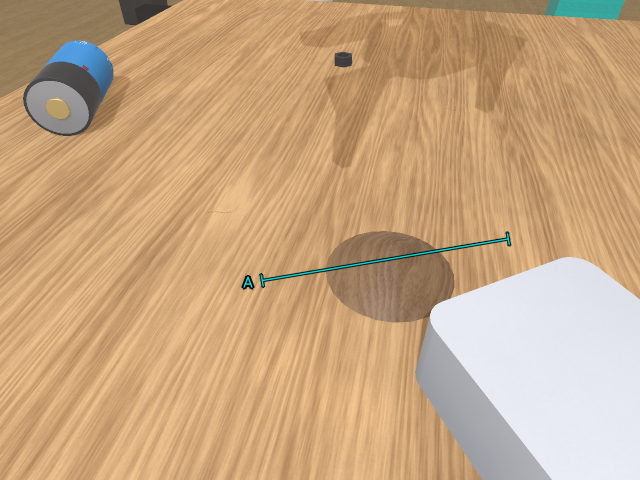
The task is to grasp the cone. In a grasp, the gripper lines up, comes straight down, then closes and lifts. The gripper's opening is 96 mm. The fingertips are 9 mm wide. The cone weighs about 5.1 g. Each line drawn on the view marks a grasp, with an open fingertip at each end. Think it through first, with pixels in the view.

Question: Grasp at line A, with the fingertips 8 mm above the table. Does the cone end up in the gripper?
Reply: Open fingertips: [262, 280] and [508, 238]
Way in: clear.
The fingers overlap it by 5 mm from their tips.
They meet a corner or a slope.
That's too steep for friction to hold.
Answer: No.
